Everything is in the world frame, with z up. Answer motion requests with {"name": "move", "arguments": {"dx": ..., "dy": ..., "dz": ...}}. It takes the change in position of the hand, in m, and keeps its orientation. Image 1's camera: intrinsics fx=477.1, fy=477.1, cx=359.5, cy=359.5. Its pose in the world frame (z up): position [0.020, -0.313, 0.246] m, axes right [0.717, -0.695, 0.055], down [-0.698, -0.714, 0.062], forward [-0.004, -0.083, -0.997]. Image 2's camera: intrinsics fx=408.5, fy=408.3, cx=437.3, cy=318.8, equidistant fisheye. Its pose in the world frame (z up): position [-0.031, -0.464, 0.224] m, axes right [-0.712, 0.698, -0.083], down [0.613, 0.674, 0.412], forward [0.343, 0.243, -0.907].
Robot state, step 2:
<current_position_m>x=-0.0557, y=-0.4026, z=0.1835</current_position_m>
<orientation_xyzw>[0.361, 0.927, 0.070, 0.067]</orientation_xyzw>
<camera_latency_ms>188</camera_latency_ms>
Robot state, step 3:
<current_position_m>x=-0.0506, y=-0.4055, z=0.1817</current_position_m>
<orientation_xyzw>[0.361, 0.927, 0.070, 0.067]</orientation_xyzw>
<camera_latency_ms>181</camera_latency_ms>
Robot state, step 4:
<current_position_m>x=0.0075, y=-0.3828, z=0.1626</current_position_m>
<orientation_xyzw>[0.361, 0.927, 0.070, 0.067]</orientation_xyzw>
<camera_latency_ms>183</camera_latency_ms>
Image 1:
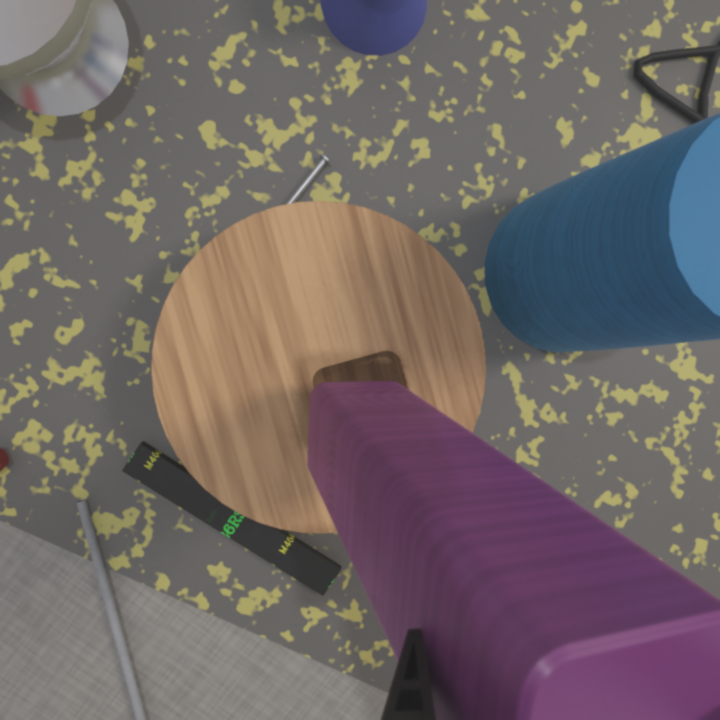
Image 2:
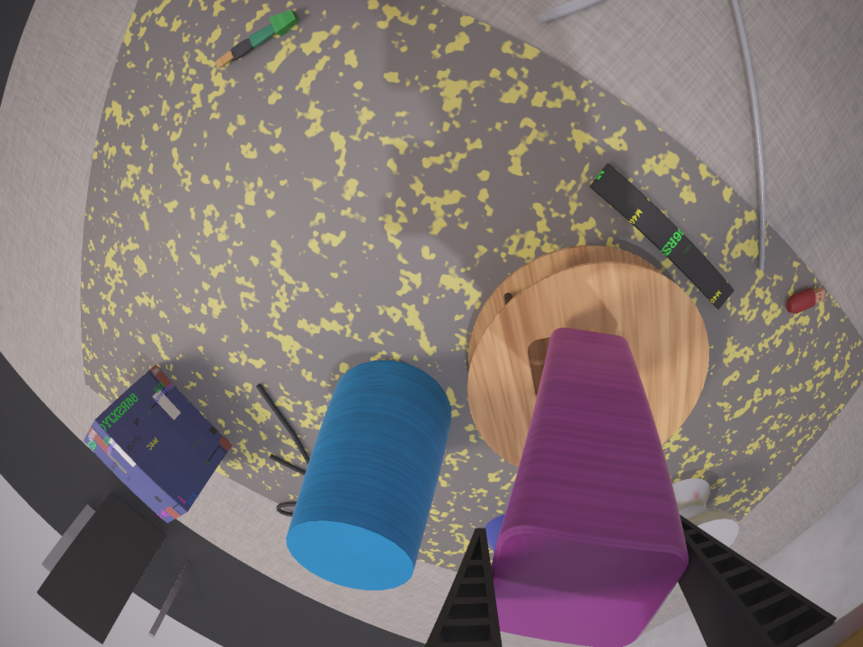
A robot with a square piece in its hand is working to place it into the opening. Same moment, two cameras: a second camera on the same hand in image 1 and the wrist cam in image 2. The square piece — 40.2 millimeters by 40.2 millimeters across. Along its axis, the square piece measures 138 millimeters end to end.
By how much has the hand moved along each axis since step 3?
x=0.0581, y=0.0227, z=-0.0191
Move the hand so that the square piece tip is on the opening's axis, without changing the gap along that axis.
{"name": "move", "arguments": {"dx": 0.0090, "dy": 0.0023, "dz": 0.0000}}
